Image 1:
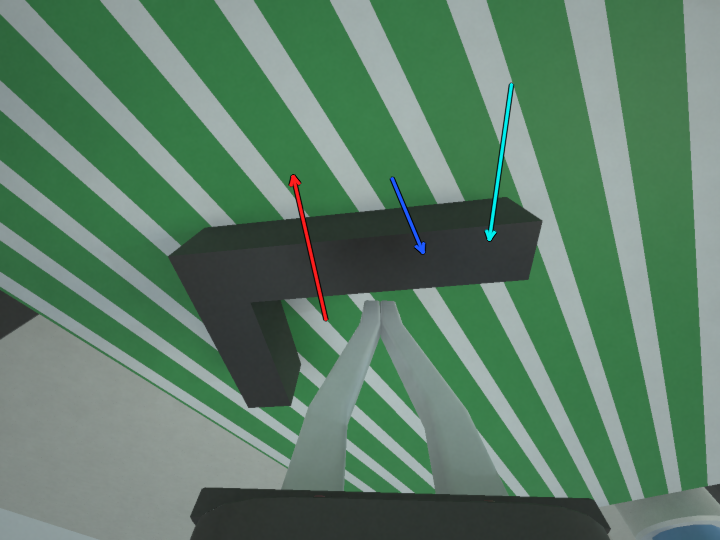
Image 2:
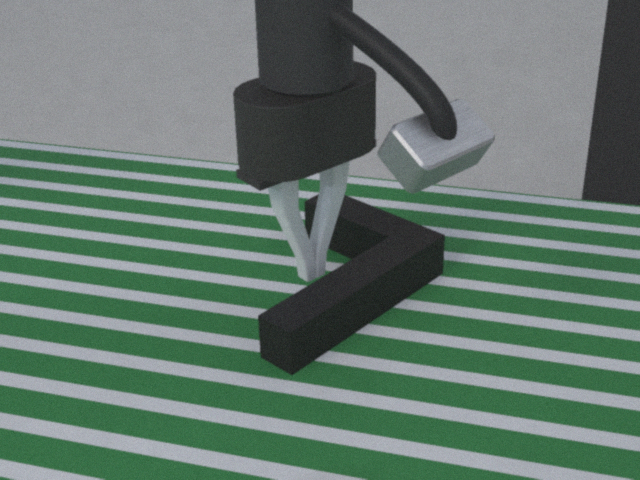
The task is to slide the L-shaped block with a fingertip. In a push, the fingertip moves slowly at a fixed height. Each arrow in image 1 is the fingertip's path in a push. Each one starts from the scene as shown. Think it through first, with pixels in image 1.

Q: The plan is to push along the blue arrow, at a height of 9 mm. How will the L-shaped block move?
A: Center of mass: (315, 287)
Path: (392, 178) to (422, 252)
Looking along the push, its line passes 56 mm left of the center of mass.
Pushing on the left turns it clockwise.
Answer: It slides, and turns clockwise by about 15° (seen from above).

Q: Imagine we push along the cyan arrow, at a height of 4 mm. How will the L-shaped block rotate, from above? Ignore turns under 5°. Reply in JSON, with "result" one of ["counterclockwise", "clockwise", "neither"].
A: Center of mass: (315, 287)
Path: (511, 84) to (489, 239)
Looking along the push, its line passes 89 mm left of the center of mass.
Pushing on the left turns it clockwise.
Answer: {"result": "clockwise"}
